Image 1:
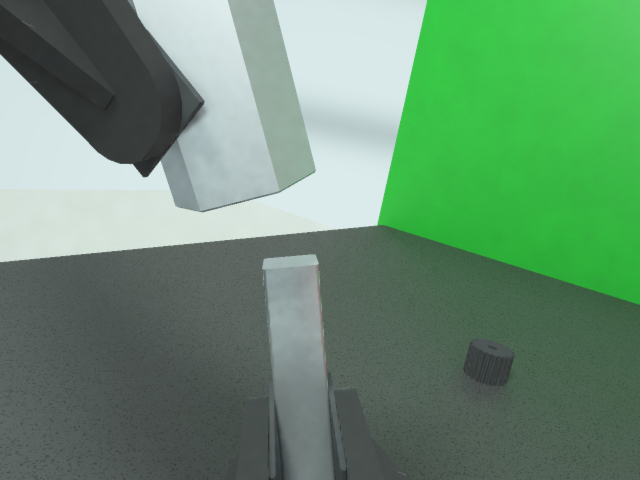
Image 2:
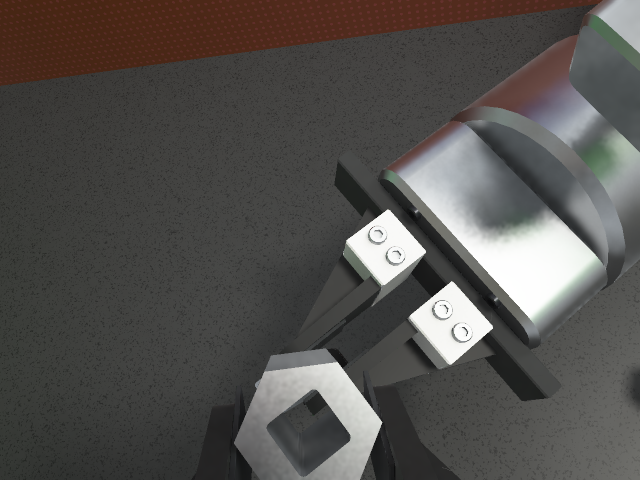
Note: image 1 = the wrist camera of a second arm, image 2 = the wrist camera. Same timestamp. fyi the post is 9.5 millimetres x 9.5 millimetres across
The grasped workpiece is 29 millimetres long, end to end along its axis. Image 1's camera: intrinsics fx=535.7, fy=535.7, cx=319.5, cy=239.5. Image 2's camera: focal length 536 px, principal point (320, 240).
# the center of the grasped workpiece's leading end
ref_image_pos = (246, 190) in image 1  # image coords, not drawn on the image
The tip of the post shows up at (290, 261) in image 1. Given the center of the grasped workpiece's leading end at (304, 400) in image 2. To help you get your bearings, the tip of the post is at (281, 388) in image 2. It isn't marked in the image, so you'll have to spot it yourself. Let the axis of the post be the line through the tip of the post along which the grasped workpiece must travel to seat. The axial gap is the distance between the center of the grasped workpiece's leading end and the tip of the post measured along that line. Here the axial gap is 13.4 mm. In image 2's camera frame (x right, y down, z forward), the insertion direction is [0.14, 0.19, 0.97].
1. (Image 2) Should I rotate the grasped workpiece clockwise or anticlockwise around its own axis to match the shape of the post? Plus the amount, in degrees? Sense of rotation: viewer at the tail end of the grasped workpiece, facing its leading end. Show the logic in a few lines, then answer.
Across its leading end, its midline runs from (265, 430) to (342, 370)
Matched to the post, that would run from (266, 432) to (341, 369)
So it's rolled about 2° clockwise
So: anticlockwise, 2°
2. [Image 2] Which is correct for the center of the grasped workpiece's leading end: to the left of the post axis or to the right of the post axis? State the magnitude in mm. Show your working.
Leading end at (304, 400), post at (281, 388)
Gap along the axis ≈ 13.4 mm
Pushed straight on, it lands at (313, 394)
Its miss has a component of 32.8 px to the right
Scale that way ≈ 4.17 px/mm
Offset = 32.8 / 4.17 = 7.9 mm
So: right, 7.9 mm
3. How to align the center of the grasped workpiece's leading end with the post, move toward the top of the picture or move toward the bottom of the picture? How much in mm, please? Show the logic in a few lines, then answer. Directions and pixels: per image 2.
Leading end at (304, 400), post at (281, 388)
Gap along the axis ≈ 13.4 mm
Pushed straight on, it lands at (313, 394)
Its miss has a component of 6.2 px toward the bottom of the picture
Scale that way ≈ 4.39 px/mm
Offset = 6.2 / 4.39 = 1.4 mm
So: up, 1.4 mm
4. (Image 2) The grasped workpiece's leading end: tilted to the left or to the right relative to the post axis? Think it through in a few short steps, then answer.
Leading end at (304, 400)
20 mm back along its center line: (306, 420)
If it were straight, that would be at (284, 412)
The difference has a component of 22.2 px to the right
At about 5.66 px/mm, that's 22.2 / 5.66 = 3.9 mm
Its tail end leans asin(3.9 / 20) = 11° that way, so its leading end points to the left
So: left
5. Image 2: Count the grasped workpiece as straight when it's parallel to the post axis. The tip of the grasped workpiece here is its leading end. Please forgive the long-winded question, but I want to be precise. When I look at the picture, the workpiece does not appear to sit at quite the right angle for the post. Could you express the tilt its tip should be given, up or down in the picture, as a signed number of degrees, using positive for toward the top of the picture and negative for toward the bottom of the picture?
-4°
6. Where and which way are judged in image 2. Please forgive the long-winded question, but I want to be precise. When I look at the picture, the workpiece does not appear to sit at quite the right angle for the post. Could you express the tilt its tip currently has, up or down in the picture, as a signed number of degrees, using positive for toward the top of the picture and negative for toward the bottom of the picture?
+4°
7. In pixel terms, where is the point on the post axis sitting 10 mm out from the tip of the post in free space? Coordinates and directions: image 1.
(285, 204)
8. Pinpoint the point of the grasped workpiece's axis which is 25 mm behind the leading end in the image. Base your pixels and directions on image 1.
(199, 28)
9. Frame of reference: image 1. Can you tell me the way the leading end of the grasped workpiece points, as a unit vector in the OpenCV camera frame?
[0.24, 0.93, 0.28]
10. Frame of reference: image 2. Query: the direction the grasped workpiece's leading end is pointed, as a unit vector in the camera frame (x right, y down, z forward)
[-0.05, 0.13, 0.99]
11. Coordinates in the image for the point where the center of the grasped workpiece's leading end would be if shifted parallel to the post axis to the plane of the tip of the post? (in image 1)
(254, 270)
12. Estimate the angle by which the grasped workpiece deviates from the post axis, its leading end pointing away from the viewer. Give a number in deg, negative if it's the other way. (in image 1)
6
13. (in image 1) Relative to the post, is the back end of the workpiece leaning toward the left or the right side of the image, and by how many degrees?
Toward the left side, 10 degrees
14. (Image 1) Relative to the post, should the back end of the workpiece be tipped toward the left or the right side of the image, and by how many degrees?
Toward the right side, 10 degrees
